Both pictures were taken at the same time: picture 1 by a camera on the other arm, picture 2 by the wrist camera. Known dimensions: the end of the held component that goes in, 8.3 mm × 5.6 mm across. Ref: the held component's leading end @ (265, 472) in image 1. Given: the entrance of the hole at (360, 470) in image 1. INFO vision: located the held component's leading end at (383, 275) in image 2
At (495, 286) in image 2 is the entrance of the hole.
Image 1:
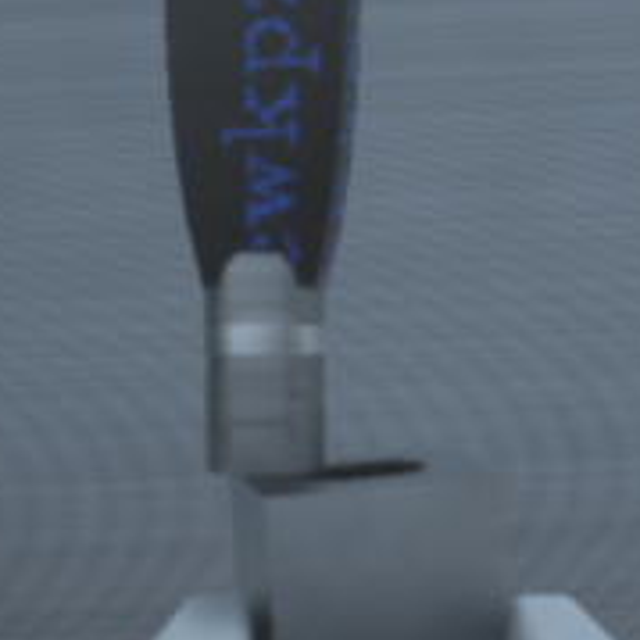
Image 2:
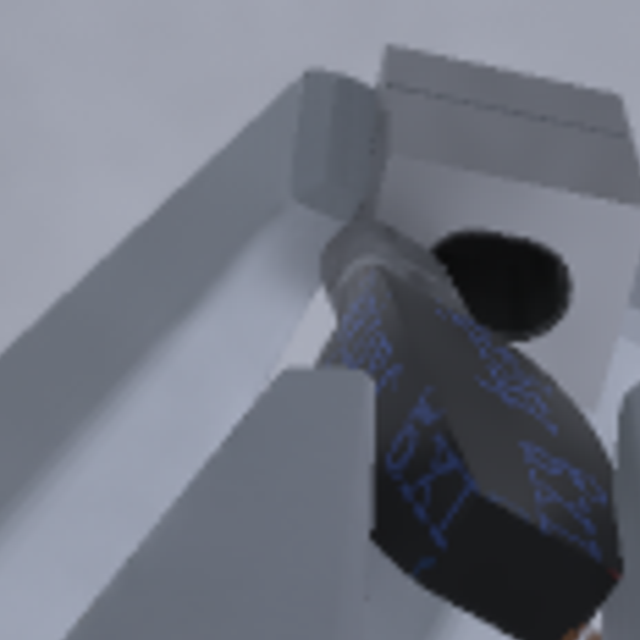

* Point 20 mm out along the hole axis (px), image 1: (344, 174)
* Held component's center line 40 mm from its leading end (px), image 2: (485, 502)
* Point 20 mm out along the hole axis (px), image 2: (511, 420)
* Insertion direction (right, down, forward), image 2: [-0.01, -0.42, 0.91]
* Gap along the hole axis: 1 mm
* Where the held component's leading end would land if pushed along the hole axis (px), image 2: (383, 271)
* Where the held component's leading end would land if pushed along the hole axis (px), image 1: (266, 480)
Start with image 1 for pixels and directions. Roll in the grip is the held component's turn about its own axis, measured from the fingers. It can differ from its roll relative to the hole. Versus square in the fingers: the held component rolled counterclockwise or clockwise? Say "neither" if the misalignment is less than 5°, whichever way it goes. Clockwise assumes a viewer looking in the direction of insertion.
Clockwise
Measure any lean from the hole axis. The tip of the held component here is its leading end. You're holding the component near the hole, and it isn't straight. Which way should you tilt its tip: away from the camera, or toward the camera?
away
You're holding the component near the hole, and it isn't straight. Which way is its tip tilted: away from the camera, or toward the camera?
toward
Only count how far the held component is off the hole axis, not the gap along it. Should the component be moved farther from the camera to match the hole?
Yes
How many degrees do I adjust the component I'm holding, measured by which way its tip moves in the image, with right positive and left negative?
4°
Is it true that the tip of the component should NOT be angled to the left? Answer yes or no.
yes
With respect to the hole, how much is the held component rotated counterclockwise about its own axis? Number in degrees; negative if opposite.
-21
